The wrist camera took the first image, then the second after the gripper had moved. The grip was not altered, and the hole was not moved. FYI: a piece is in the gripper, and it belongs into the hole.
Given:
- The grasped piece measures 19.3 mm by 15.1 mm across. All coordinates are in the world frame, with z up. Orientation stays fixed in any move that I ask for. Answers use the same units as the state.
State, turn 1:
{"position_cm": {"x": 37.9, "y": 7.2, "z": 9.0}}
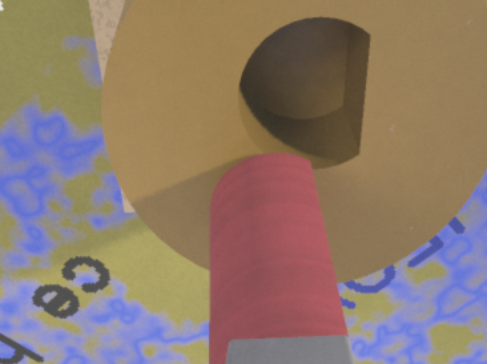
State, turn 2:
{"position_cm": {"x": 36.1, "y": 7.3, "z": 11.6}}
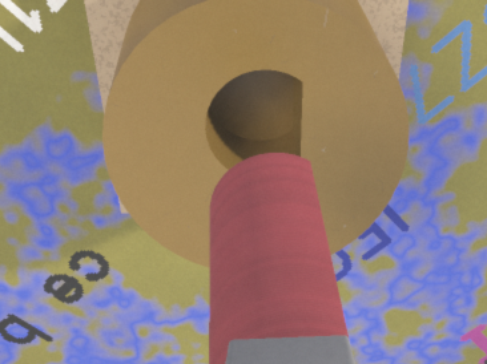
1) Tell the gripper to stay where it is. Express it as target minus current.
{"x": 0.0, "y": 0.0, "z": 0.0}
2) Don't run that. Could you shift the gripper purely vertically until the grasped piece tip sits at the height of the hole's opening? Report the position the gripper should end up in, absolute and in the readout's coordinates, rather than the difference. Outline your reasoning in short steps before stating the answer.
Now at {"x": 36.1, "y": 7.3, "z": 11.6}
Move by {"x": 0.0, "y": 0.0, "z": -2.6}
x: 36.1 + 0.0 = 36.1
y: 7.3 + 0.0 = 7.3
z: 11.6 - 2.6 = 9.0
Answer: {"x": 36.1, "y": 7.3, "z": 9.0}
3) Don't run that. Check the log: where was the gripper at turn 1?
{"x": 37.9, "y": 7.2, "z": 9.0}
